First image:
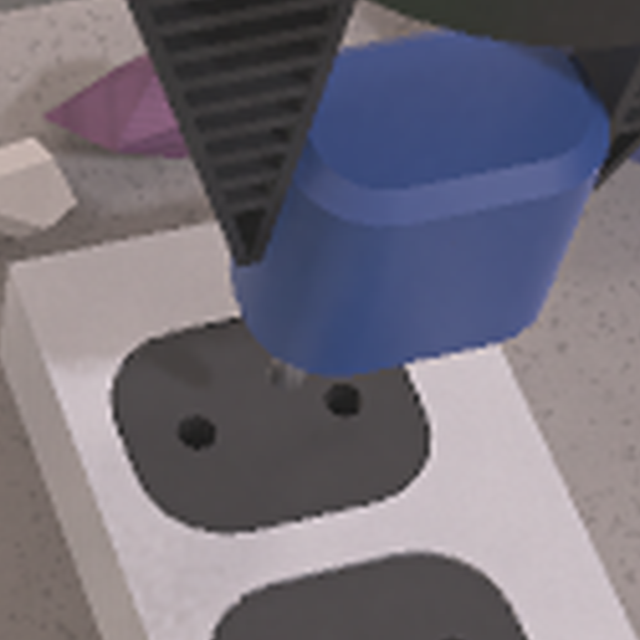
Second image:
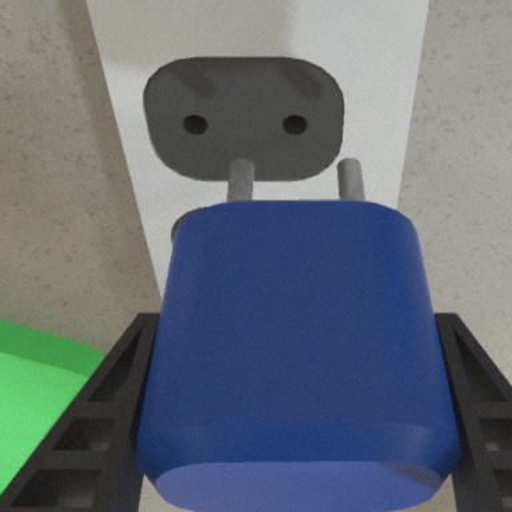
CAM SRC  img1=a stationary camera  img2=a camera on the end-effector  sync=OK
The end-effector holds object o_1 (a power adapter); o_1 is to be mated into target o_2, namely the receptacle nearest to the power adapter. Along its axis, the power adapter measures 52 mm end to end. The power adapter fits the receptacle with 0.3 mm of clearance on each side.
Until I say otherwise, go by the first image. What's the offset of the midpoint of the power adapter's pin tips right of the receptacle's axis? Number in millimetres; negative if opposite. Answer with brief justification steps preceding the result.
Tip at (360, 362), receptacle at (270, 416)
Gap along the axis ≈ 9.8 mm
Pushed straight in, it lands at (348, 408)
Its miss has a component of 73.4 px right
Scale that way ≈ 8.24 px/mm
Offset = 73.4 / 8.24 = 8.9 mm
Answer: +8.9

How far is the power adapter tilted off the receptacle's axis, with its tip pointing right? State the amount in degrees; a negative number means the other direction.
-2

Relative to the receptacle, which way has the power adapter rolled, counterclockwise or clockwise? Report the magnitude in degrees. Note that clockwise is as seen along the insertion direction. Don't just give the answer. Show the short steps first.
Across its tip, its midline runs from (269, 381) to (449, 342)
Matched to the receptacle, that would run from (269, 381) to (449, 342)
So it's rolled about 0°
Answer: 0°

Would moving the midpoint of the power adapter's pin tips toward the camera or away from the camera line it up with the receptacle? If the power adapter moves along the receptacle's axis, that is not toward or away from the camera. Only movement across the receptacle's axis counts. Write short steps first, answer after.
The first image: tip at (360, 362), receptacle at (270, 416)
The second image: tip at (295, 164), receptacle at (245, 125)
Let g be the gap along the axis, d the offset away from the first image's camera, and s the offset to the right in the first image
s ≈ 8.9 mm
In the first image it looks 8.7 mm out along the axis: 0.57 g + 0.82 d - 0.02 s = 8.7
In the second image it looks 6.0 mm out along the axis: 0.62 g - 0.72 d + 0.3 s = 6.0
Solving: g = 9.9 mm, d = 3.9 mm
Answer: toward

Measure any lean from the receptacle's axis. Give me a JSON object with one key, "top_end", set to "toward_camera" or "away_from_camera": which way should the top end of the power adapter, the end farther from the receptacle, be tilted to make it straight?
{"top_end": "away_from_camera"}
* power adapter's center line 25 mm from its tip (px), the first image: (399, 245)
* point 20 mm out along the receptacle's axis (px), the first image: (292, 320)
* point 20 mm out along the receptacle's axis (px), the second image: (236, 200)
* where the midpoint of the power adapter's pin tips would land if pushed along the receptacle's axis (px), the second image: (295, 130)

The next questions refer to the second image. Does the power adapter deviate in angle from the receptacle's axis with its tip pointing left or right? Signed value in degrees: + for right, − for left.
-1
